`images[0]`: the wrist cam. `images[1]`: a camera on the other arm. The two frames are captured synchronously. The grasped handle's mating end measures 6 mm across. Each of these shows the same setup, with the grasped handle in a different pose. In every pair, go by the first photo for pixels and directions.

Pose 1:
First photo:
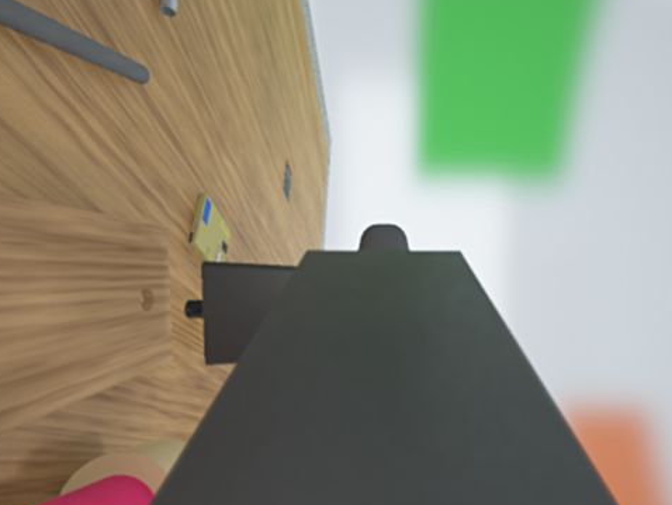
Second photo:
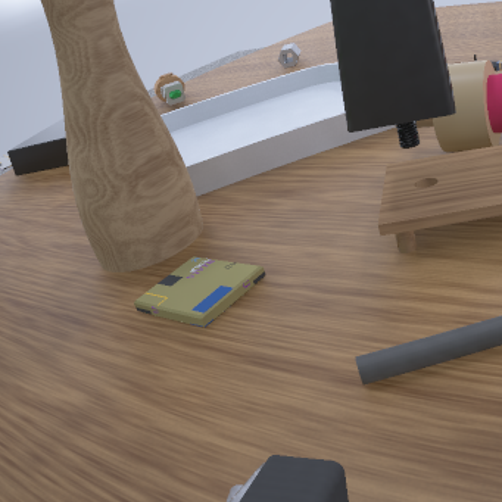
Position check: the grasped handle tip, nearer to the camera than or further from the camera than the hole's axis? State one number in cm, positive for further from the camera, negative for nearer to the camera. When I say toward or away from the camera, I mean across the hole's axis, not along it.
0.3

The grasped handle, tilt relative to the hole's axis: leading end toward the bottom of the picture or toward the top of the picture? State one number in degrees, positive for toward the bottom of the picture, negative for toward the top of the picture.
0

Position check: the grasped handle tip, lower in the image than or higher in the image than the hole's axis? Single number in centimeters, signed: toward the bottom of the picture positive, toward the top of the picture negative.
0.3

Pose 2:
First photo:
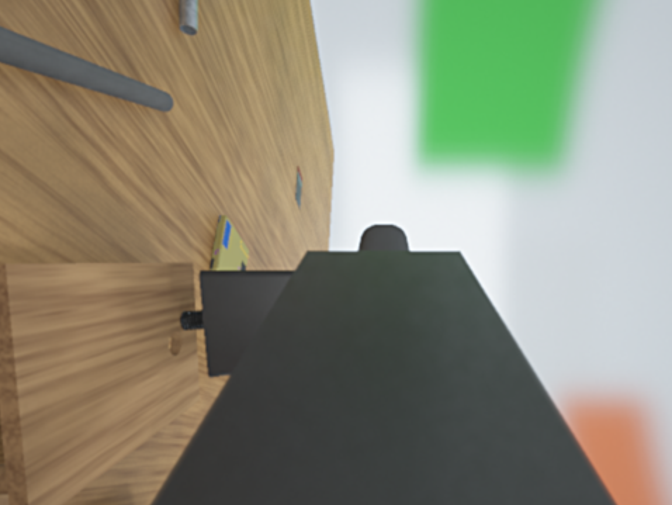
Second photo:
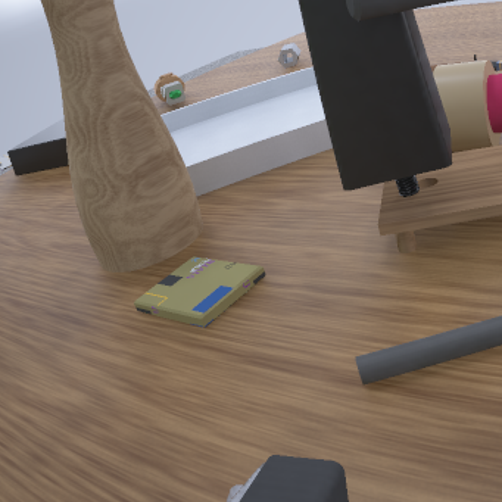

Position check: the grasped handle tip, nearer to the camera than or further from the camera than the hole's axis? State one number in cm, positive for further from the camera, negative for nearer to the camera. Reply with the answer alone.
0.3

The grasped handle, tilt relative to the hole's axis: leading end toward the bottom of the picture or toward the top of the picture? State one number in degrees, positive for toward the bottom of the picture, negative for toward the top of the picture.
4

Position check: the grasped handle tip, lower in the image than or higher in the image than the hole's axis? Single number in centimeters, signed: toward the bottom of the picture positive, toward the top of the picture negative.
-0.6

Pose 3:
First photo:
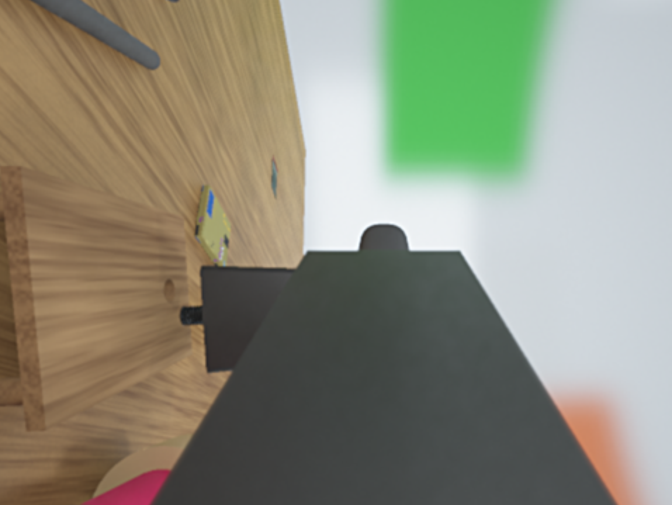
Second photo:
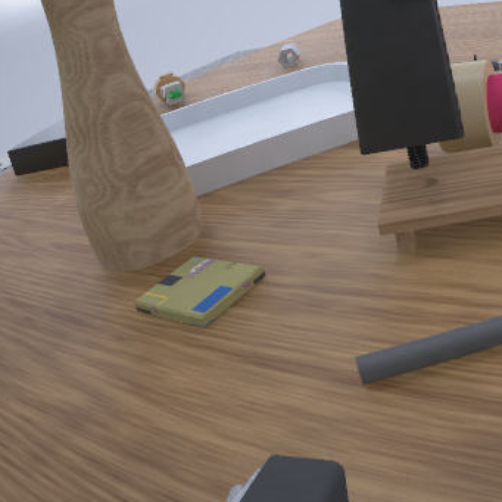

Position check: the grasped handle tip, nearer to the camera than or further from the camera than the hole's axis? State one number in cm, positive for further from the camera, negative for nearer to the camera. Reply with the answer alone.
0.2

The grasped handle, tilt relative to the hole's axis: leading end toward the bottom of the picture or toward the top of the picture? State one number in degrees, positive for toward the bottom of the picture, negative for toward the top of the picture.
0

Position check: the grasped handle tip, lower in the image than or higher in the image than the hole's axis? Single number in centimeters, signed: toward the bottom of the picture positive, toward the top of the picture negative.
0.7

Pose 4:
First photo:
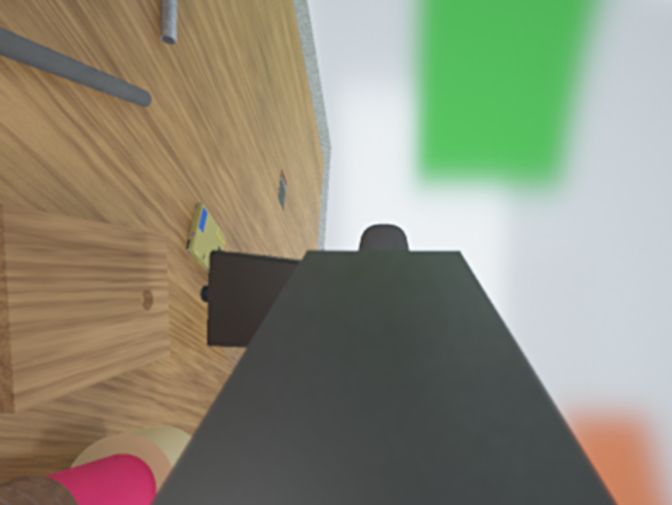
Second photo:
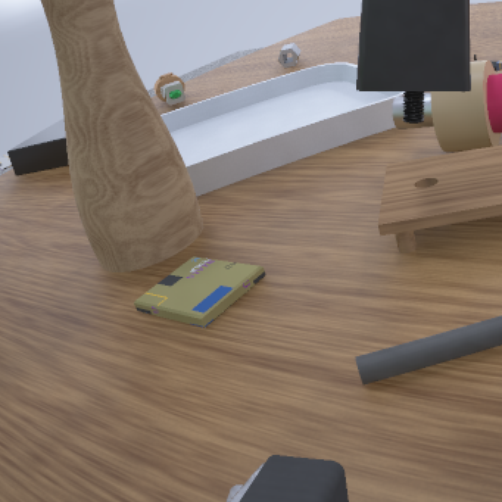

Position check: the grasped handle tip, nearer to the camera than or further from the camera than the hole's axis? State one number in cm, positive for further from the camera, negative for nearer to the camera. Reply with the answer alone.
0.0

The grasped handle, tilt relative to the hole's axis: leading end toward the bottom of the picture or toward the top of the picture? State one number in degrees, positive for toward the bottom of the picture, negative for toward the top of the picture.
-5

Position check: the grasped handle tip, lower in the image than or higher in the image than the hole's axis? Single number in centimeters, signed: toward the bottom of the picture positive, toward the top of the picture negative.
-0.2

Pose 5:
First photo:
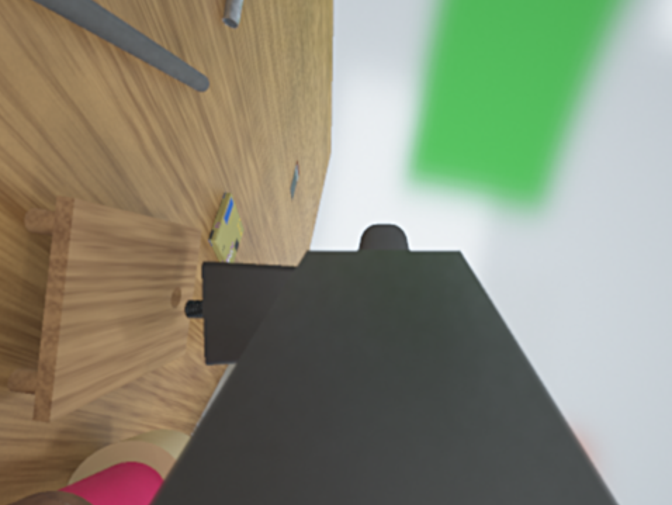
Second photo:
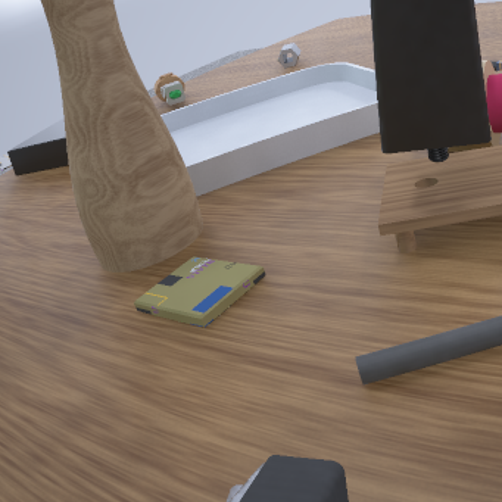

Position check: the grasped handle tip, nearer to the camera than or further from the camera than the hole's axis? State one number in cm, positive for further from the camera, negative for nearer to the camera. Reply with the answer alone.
-0.4

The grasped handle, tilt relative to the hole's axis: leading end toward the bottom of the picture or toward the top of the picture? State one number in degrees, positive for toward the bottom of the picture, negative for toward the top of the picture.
9

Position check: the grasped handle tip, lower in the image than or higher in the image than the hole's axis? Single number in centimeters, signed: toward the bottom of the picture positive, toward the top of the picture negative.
0.3
